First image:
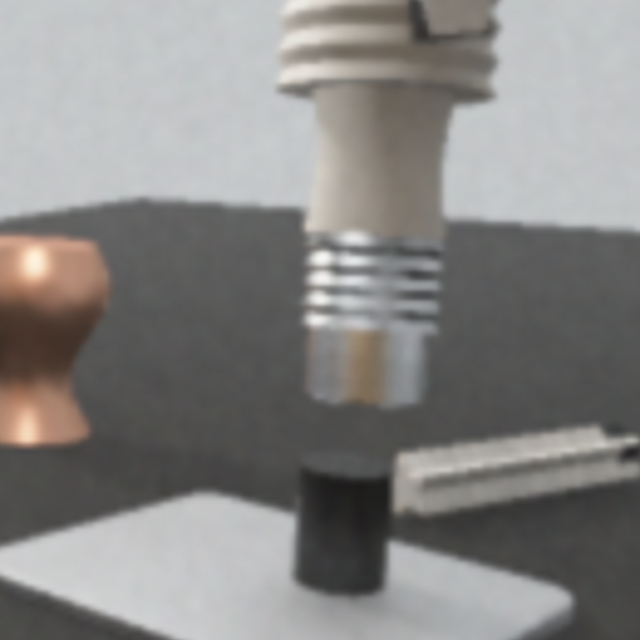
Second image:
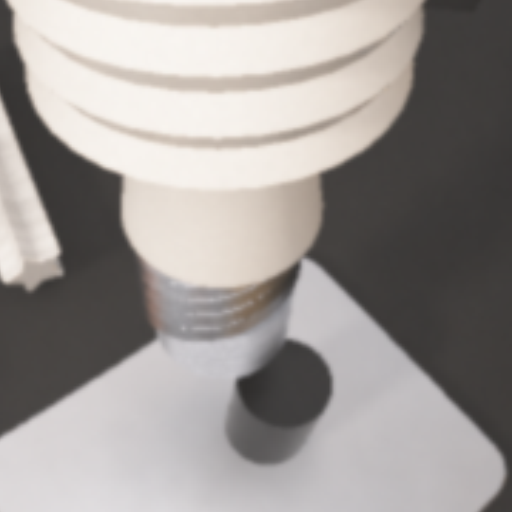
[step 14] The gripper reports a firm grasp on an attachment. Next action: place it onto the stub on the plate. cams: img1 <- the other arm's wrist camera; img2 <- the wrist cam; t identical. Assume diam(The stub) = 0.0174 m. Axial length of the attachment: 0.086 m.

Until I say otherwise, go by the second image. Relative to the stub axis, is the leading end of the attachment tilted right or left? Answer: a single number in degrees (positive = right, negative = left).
5
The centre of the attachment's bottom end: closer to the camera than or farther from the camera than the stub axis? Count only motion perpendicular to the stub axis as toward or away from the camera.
Farther
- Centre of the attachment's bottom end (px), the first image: [364, 398]
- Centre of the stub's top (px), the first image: [347, 464]
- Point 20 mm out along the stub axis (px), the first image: [355, 355]
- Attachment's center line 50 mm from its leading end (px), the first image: [381, 134]
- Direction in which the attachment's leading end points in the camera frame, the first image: [-0.06, 1.00, 0.03]
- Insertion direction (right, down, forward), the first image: [-0.05, 0.99, 0.12]
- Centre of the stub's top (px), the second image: [285, 381]
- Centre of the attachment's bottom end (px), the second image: [222, 319]
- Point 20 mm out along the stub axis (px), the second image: [306, 328]
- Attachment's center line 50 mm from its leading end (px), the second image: [220, 94]
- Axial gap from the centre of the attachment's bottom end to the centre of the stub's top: 9.8 mm
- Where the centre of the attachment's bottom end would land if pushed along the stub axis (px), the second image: [217, 345]
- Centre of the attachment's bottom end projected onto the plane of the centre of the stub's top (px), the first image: [360, 448]
